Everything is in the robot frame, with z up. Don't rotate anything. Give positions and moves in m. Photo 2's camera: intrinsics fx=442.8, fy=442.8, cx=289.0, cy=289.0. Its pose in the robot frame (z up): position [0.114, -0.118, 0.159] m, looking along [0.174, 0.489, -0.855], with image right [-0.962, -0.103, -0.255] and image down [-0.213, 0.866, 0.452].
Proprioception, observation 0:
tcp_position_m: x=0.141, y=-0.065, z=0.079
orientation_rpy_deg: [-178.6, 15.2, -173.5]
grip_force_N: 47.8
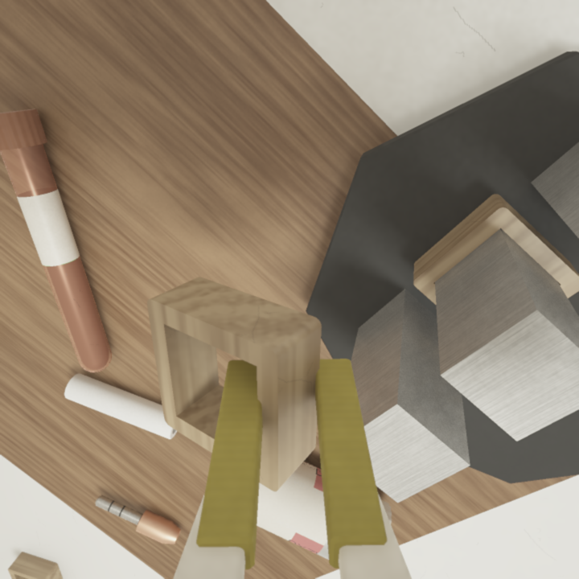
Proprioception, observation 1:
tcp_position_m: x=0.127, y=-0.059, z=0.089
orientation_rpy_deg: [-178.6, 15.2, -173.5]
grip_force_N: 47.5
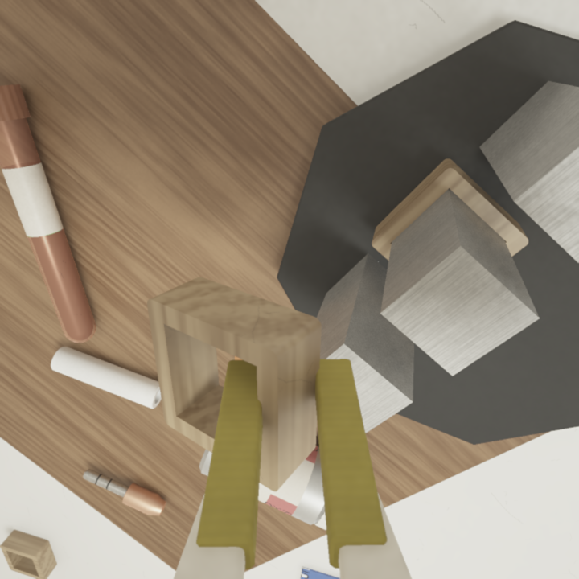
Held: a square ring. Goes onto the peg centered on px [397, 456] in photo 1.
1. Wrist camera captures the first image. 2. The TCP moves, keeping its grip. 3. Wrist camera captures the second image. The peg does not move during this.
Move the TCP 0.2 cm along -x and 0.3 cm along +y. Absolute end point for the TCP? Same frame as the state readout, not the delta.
x=0.125, y=-0.056, z=0.089

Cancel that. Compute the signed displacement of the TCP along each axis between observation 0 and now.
x=-0.014, y=0.006, z=0.010

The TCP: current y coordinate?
-0.059
